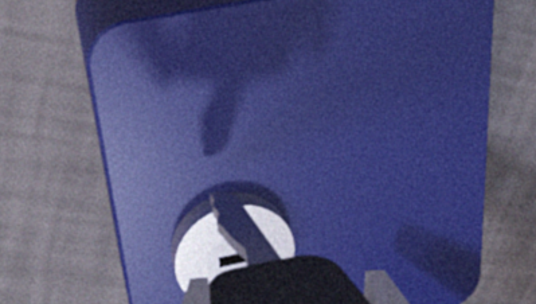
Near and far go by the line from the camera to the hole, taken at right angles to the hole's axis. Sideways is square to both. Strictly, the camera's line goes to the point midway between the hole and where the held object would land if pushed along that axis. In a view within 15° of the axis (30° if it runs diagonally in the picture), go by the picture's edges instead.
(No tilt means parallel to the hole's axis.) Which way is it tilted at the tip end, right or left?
left

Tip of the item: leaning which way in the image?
Left

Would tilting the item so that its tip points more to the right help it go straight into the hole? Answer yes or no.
yes

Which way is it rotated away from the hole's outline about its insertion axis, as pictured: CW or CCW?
CW

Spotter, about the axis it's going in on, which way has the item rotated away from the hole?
Clockwise

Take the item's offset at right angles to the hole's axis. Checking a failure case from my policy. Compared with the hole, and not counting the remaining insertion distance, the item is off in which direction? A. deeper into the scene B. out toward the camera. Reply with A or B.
B

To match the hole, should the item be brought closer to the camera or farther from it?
Farther

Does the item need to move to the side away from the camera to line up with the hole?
Yes
